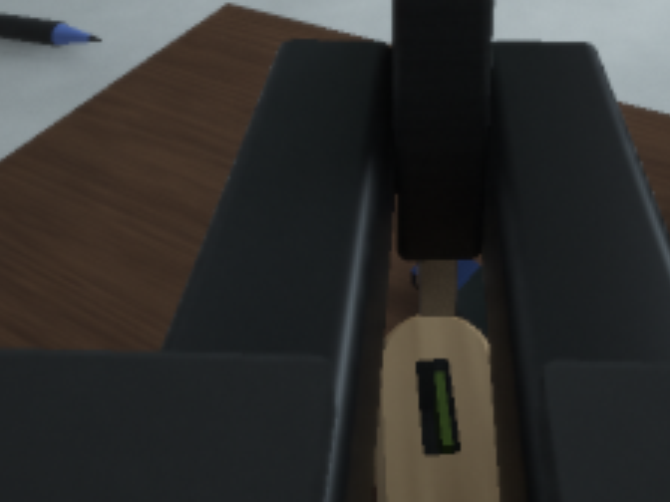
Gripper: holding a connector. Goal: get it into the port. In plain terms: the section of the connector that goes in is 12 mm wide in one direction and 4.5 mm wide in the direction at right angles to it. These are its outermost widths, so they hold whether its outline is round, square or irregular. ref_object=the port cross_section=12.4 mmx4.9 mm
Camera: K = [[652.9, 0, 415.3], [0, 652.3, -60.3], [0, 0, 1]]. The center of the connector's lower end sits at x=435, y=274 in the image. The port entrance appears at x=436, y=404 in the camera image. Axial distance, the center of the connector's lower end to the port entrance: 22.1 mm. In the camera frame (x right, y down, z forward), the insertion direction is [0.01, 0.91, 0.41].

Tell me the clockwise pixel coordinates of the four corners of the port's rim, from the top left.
x=415, y=361, x=448, y=357, x=461, y=452, x=423, y=456
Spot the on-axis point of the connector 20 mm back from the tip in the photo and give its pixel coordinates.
x=436, y=152
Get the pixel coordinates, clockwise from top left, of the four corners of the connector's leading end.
x=416, y=236, x=449, y=235, x=456, y=317, x=419, y=318
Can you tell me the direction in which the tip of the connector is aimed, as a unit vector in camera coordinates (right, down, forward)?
[0.00, 0.91, 0.41]
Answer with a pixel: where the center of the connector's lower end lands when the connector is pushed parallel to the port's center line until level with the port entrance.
x=434, y=383
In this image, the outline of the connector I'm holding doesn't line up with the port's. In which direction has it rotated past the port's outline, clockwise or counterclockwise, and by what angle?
Clockwise, 3°.
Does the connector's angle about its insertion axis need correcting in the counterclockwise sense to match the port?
Yes.
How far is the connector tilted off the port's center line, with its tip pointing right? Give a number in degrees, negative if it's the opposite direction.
0
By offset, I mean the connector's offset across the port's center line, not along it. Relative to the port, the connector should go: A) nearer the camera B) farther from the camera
A
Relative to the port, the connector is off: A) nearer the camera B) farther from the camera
B
